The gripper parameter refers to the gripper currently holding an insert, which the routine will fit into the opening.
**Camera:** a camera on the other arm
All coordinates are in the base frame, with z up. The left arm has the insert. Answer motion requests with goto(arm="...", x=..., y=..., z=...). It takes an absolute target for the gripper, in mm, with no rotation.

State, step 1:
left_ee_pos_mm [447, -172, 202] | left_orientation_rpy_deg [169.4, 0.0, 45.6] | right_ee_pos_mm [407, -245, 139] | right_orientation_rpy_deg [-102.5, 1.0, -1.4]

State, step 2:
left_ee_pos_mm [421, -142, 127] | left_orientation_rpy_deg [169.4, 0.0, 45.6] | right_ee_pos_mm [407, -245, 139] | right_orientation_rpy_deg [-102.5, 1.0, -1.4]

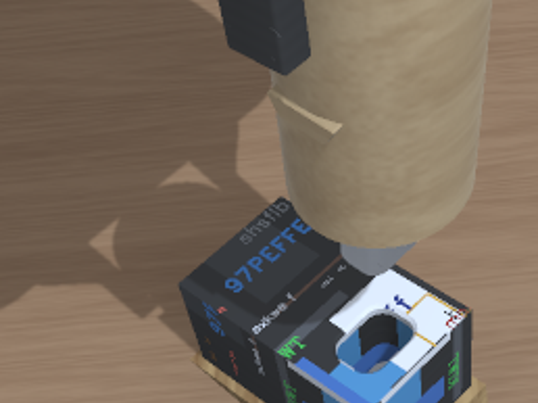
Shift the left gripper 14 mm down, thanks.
goto(arm="left", x=421, y=-142, z=113)
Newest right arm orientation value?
[-102.5, 1.0, -1.4]
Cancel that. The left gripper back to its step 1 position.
goto(arm="left", x=447, y=-172, z=202)
